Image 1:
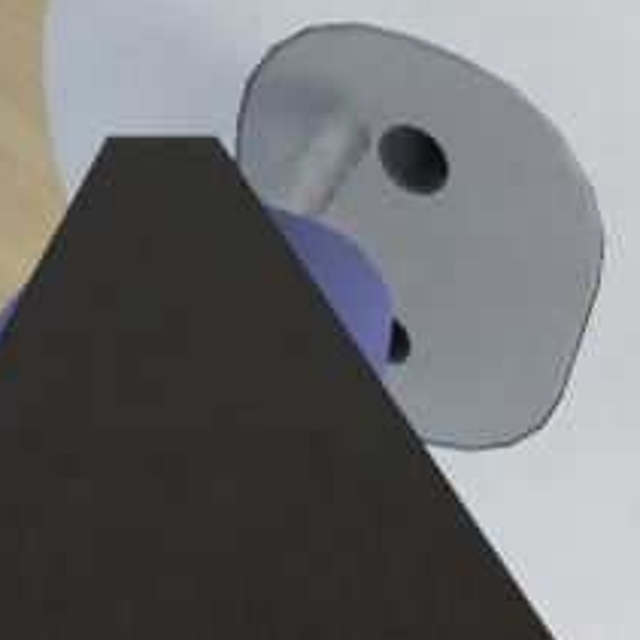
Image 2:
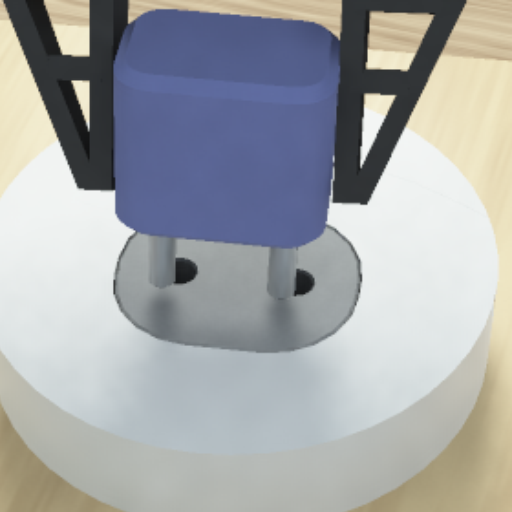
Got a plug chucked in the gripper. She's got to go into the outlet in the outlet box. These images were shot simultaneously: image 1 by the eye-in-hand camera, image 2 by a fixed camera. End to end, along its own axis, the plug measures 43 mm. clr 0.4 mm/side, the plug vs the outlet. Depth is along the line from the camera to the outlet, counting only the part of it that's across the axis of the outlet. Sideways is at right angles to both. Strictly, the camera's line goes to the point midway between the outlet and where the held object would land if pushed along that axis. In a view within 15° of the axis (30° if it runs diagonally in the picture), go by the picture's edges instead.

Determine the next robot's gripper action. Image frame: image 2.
Tilt the plug's tail end 3° left and 7° towards the camera, pivoting on its tip. Shift the plug 2.7 mm right and 4.1 mm away from the camera. Then slide it straight in.
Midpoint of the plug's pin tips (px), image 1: (338, 224)
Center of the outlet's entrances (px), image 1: (395, 253)
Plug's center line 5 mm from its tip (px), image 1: (311, 262)
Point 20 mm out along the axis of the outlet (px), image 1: (254, 401)
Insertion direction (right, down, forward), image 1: [0.61, -0.53, 0.59]
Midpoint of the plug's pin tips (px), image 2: (221, 287)
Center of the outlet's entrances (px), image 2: (237, 276)
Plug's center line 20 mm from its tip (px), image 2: (224, 182)
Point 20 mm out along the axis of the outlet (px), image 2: (235, 183)
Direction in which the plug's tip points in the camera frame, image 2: [-0.02, 0.71, 0.70]
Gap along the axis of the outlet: 1.8 mm
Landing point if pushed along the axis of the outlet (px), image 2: (221, 295)
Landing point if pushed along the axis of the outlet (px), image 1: (350, 212)
